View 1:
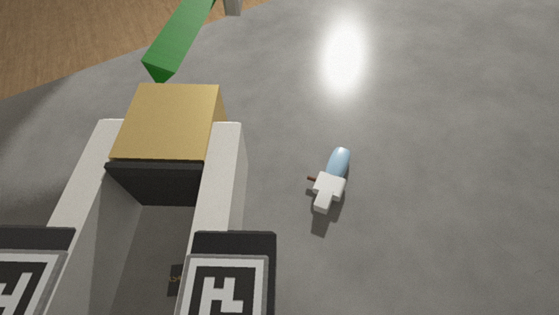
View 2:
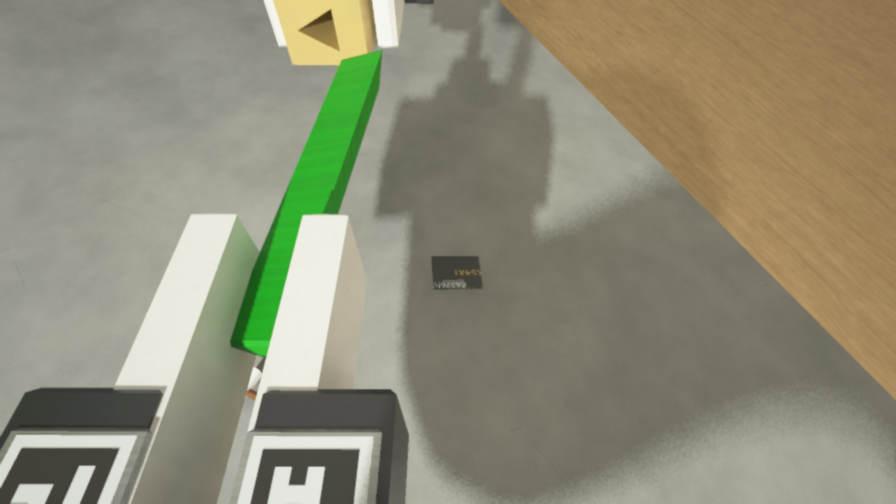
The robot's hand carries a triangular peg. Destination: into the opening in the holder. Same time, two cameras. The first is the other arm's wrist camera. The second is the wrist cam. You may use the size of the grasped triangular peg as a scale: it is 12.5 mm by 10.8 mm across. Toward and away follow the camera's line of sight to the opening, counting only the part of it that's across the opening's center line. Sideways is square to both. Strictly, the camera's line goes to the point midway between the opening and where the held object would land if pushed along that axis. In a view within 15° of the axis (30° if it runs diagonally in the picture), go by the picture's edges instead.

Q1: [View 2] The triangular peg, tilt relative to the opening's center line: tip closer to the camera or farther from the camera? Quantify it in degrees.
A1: Closer, 5 degrees
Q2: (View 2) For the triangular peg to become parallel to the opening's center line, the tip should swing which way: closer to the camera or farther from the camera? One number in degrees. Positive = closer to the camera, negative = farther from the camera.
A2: -5
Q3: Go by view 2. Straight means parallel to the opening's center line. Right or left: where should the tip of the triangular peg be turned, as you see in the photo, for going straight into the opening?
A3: left
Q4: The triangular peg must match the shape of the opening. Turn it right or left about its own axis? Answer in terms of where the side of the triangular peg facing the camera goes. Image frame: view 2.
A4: Left
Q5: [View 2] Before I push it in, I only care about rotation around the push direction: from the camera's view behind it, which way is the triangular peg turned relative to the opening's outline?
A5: Clockwise
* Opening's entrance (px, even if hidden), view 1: (189, 108)
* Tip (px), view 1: (157, 75)
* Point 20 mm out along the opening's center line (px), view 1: (200, 68)
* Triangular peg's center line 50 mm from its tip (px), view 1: (199, 7)
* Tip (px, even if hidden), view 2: (368, 64)
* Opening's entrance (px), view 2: (323, 30)
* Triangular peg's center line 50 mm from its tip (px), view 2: (316, 207)
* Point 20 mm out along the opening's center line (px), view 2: (310, 70)
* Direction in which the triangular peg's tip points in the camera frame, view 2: [0.12, -0.83, 0.54]
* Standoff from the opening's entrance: 16.2 mm
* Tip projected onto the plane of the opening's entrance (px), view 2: (374, 33)
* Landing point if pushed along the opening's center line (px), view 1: (144, 108)
